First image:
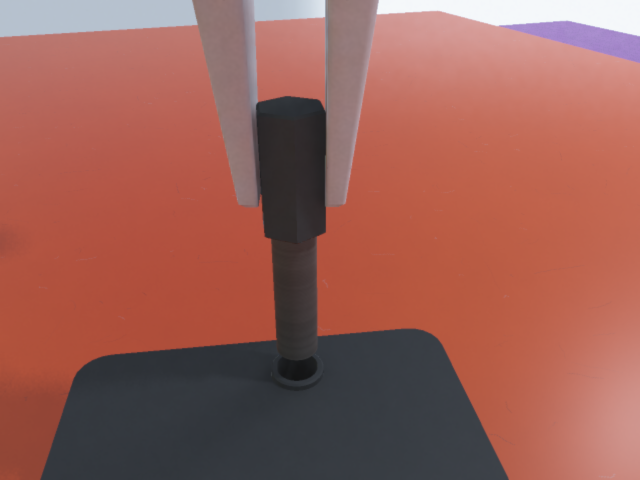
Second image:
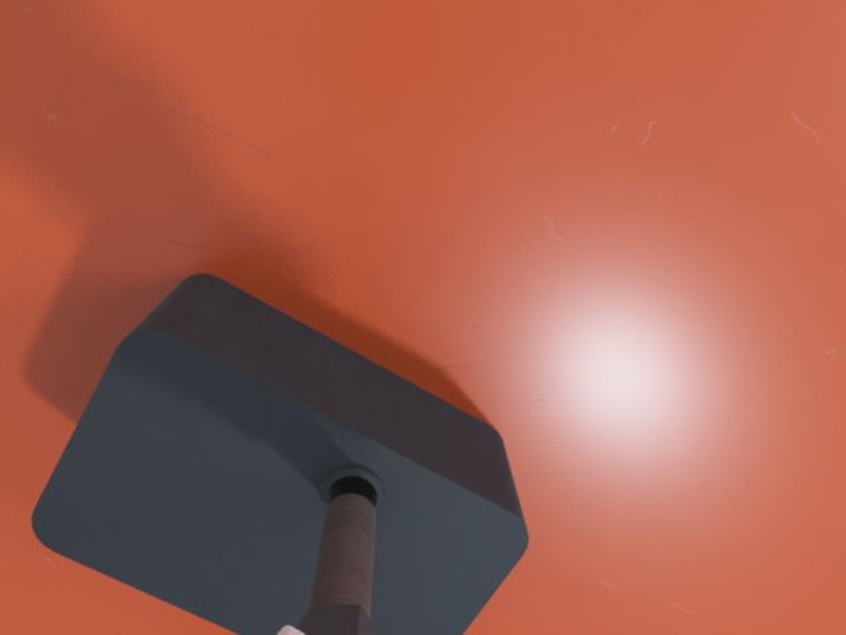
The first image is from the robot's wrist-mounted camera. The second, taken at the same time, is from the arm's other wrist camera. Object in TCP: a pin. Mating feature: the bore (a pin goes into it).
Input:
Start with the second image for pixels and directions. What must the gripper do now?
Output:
It's lined up and straight, so slide it straight in.
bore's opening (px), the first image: [297, 366]
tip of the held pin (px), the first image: [297, 346]
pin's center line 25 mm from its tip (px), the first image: [294, 257]
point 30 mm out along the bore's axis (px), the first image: [295, 262]
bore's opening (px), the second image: [352, 497]
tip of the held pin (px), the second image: [351, 515]
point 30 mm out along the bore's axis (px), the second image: [341, 599]
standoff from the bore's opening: 6 mm
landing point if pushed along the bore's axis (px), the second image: [352, 497]
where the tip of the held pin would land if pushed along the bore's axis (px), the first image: [297, 365]
